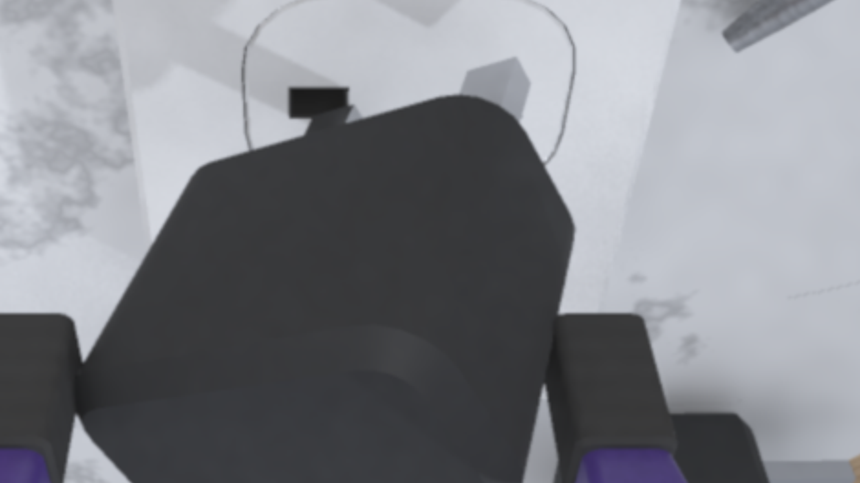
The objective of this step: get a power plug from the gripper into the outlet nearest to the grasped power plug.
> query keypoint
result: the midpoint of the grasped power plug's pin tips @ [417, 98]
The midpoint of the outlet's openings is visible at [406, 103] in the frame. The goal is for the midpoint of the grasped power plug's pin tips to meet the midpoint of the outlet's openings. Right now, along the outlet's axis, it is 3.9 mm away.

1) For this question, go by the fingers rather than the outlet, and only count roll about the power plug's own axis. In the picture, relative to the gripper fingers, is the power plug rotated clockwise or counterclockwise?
It's rotated counterclockwise.

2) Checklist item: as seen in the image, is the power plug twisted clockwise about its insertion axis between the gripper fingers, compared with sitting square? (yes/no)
No

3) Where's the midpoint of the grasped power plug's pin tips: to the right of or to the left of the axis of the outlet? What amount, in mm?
1.4 mm right

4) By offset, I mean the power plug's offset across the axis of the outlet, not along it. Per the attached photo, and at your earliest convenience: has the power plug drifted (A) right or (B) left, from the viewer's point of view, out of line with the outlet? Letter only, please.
A

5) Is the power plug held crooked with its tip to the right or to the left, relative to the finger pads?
right

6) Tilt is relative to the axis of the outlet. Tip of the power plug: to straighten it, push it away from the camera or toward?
Toward

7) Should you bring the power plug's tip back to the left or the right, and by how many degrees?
The left, 17°

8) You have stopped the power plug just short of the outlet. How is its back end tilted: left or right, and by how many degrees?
Left, 17°

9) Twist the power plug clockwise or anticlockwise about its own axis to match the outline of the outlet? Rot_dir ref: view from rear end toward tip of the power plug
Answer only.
clockwise

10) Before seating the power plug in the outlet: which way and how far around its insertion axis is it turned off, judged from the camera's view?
counterclockwise 31°

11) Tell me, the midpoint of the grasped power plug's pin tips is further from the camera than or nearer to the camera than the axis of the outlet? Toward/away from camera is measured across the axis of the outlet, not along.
nearer
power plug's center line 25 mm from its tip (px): [361, 238]
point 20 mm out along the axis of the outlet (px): [416, 214]
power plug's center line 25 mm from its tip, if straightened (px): [433, 246]
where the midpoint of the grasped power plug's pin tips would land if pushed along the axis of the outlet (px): [415, 78]
